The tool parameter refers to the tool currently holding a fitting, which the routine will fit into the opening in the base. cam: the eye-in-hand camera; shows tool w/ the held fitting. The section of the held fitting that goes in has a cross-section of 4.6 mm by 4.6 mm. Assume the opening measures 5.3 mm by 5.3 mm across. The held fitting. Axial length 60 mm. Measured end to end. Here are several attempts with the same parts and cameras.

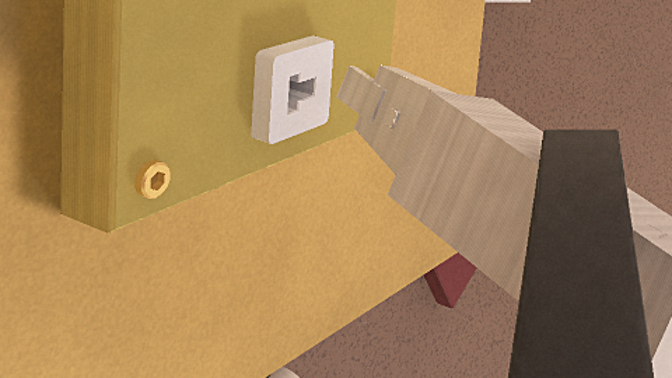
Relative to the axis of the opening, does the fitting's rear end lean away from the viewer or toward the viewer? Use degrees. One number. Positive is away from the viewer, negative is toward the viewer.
-12
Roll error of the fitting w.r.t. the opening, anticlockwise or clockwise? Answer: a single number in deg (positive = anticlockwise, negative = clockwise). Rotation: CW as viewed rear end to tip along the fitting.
-14
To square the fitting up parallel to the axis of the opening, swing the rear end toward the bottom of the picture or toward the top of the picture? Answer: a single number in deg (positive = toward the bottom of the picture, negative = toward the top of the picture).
-14
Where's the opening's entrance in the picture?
[302, 91]
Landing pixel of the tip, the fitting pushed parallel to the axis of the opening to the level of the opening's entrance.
[302, 67]

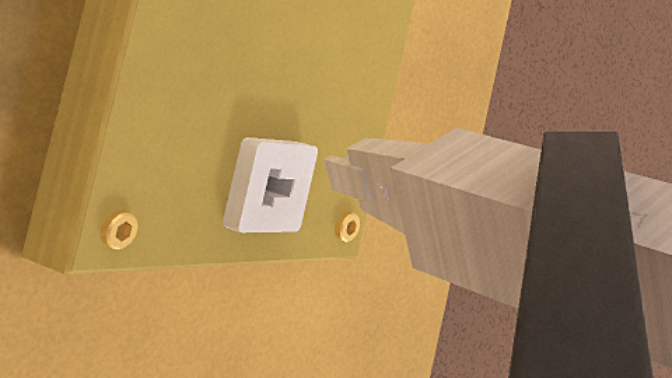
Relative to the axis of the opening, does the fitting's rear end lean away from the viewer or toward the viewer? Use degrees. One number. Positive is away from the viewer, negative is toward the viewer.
-10
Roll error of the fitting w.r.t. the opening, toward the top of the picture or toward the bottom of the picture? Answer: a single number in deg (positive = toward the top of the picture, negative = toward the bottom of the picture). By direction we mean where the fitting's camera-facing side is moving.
-31
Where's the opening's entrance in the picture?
[279, 188]
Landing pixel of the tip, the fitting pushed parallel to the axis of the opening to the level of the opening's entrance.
[278, 149]
